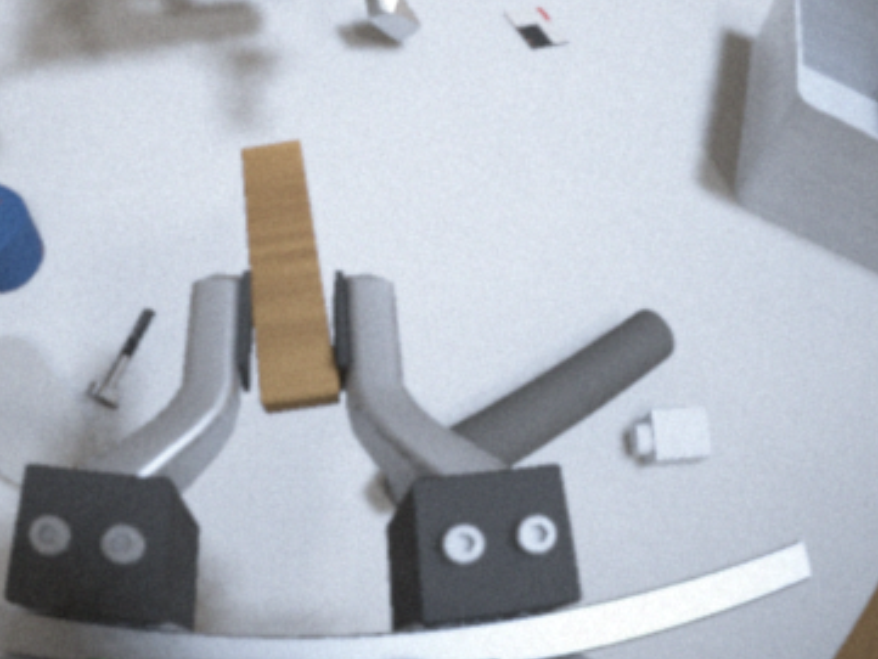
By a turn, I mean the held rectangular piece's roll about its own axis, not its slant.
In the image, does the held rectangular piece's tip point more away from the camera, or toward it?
away
